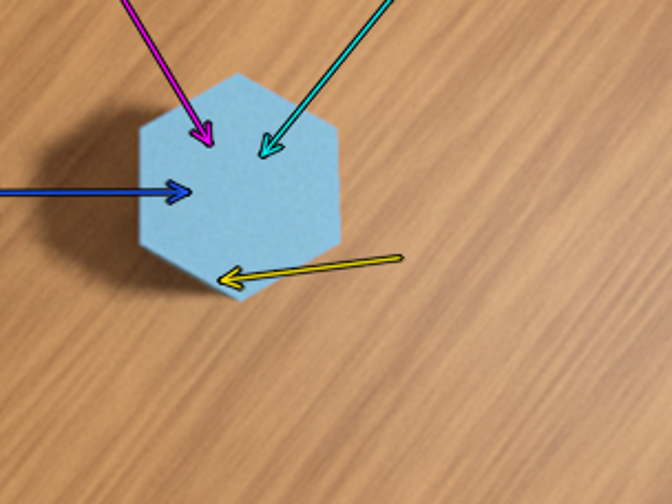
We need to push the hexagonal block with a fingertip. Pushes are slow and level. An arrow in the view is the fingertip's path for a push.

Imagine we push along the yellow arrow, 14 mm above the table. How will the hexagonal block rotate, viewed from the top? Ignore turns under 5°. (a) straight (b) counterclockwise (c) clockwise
c
